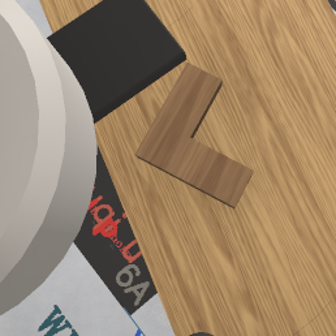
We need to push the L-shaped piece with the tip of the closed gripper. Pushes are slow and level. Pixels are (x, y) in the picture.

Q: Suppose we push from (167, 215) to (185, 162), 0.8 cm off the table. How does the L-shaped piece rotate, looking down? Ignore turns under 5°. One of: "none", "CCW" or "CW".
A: none
